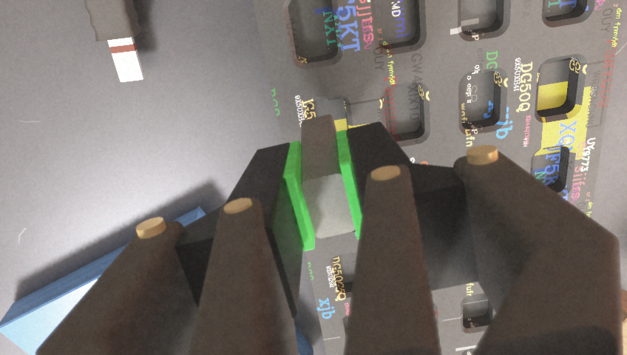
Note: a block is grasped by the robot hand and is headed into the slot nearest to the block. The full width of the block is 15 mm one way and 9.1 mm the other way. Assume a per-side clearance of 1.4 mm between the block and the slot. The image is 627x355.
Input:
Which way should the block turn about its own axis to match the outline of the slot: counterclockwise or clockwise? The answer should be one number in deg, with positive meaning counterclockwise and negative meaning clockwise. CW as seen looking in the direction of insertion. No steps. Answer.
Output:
-5
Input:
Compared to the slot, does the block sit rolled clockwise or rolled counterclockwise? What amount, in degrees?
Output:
counterclockwise, 5 deg
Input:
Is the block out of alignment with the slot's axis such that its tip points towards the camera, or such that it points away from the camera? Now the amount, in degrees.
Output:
away, 2 deg
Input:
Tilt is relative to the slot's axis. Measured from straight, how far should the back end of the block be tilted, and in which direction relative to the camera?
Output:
2°, away from the camera
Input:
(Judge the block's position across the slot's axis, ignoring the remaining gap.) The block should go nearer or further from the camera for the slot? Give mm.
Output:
Further, 1 mm.
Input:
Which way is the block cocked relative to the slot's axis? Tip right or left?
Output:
right
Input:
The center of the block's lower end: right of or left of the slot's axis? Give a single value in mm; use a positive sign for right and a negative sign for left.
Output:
-3
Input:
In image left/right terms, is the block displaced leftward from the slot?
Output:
Yes
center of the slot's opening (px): (329, 128)
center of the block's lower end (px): (322, 141)
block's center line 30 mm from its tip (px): (327, 194)
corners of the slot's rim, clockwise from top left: (304, 104), (344, 97), (351, 151), (314, 157)
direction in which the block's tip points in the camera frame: [-0.03, -0.46, 0.89]
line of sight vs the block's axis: 23 deg
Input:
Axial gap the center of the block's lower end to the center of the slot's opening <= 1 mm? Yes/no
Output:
no
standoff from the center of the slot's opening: 11 mm
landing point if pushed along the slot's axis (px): (319, 126)
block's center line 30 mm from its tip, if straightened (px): (332, 197)
